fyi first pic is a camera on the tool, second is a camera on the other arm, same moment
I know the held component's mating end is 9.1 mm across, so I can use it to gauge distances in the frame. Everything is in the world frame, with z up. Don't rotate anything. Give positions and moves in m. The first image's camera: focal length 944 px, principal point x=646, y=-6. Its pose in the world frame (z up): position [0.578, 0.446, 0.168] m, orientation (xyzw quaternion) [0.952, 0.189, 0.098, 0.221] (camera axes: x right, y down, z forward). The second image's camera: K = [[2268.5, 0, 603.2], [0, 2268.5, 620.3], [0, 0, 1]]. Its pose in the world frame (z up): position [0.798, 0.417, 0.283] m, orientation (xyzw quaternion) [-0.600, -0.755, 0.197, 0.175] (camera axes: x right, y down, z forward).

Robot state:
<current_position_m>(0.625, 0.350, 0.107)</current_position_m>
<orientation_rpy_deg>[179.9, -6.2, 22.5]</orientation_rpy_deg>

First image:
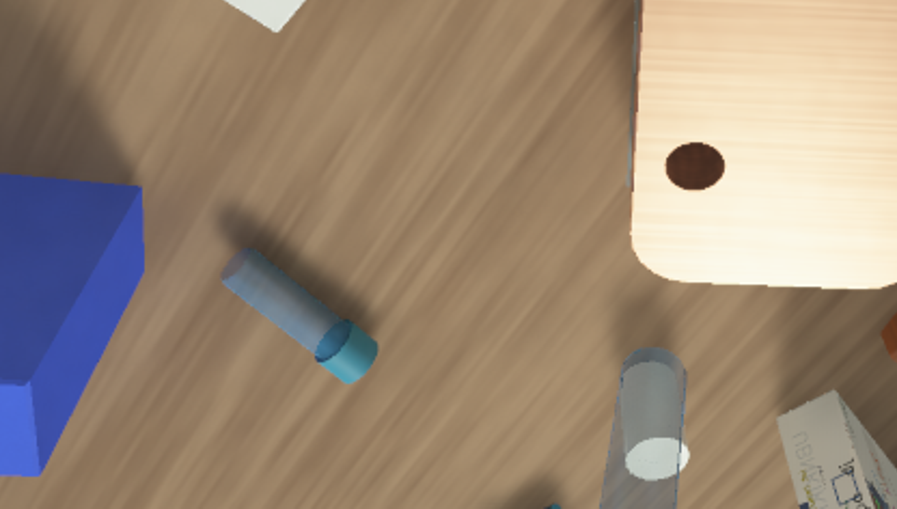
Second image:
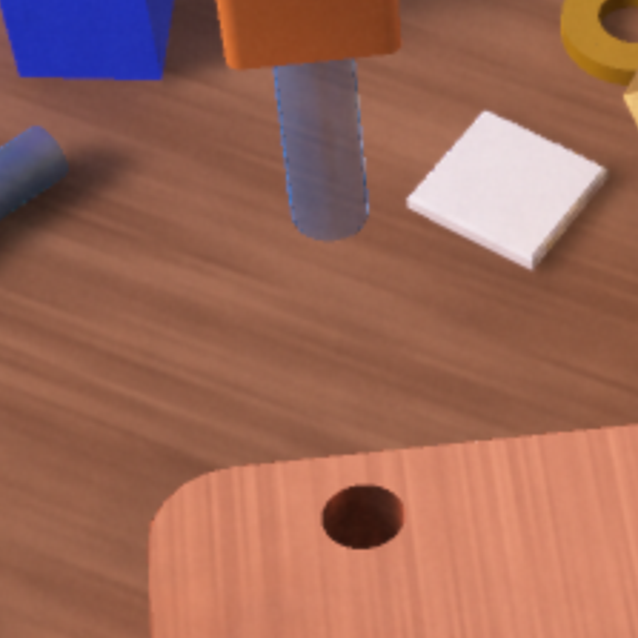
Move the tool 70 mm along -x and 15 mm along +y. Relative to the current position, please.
(-0.070, 0.015, 0.000)
